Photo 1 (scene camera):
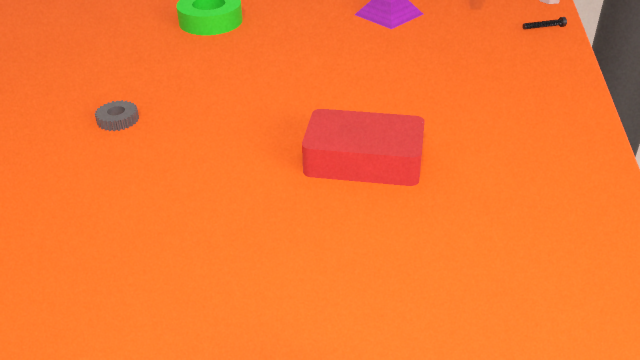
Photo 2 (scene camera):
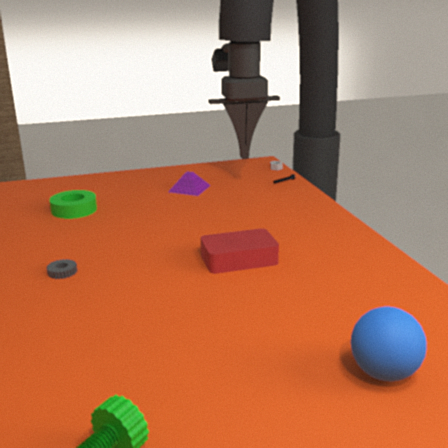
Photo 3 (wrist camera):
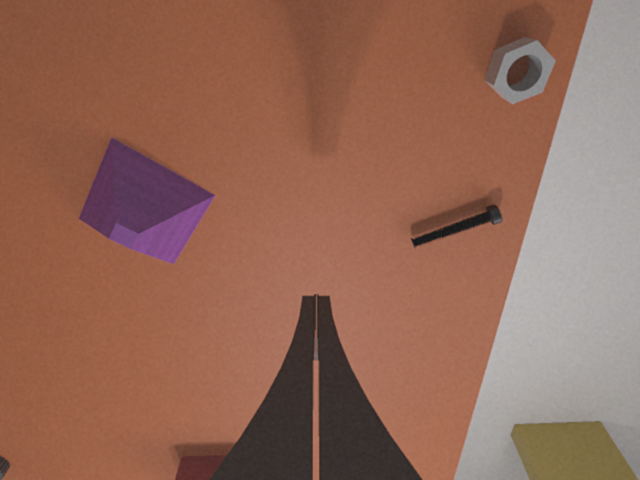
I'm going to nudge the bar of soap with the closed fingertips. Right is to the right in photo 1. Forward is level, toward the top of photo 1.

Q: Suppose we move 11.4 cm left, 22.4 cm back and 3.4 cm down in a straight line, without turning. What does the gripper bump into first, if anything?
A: The bar of soap
